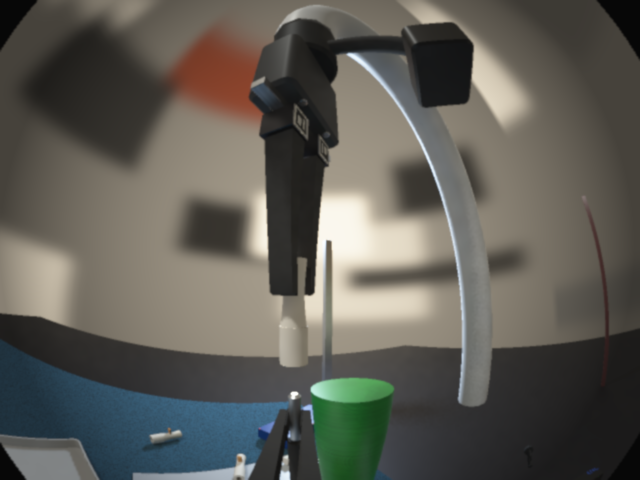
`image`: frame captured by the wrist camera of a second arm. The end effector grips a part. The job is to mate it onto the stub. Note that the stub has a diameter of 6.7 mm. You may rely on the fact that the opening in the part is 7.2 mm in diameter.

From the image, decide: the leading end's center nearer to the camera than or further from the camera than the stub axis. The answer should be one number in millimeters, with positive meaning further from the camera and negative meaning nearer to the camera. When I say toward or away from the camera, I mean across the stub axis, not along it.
0.0
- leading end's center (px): (293,363)
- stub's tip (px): (294,393)
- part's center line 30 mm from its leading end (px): (293,305)
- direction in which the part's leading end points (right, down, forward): [0.00, 0.98, -0.19]
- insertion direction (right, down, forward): [0.00, 0.98, -0.19]
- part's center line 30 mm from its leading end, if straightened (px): (293,305)
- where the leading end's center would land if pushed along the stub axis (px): (294,393)
